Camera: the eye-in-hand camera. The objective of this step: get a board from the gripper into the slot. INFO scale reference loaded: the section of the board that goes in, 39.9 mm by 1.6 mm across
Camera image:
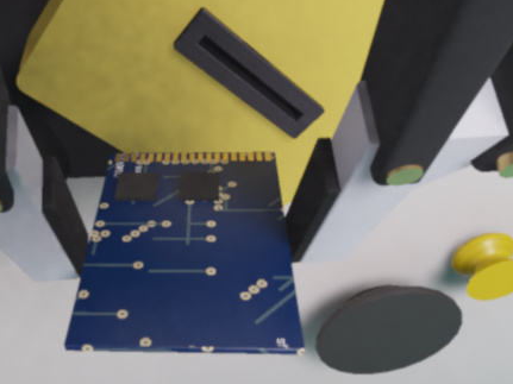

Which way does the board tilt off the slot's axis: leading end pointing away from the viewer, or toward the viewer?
Away

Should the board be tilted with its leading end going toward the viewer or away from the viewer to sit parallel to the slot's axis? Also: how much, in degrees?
4.9 deg toward

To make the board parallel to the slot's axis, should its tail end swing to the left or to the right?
Right

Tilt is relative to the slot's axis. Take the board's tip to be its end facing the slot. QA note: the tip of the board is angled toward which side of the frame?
Right

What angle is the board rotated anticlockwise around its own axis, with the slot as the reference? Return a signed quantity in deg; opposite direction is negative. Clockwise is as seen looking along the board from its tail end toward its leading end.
41.0

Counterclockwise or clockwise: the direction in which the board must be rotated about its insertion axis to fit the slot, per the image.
clockwise

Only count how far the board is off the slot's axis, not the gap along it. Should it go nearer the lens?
No

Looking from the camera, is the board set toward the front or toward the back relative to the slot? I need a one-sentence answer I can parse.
It is set toward the front.
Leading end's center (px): [192, 154]
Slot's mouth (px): [253, 81]
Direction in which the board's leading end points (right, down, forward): [0.06, -0.71, 0.70]
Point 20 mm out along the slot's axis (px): [265, 118]
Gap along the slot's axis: 38.6 mm
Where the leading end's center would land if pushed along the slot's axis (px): [182, 76]
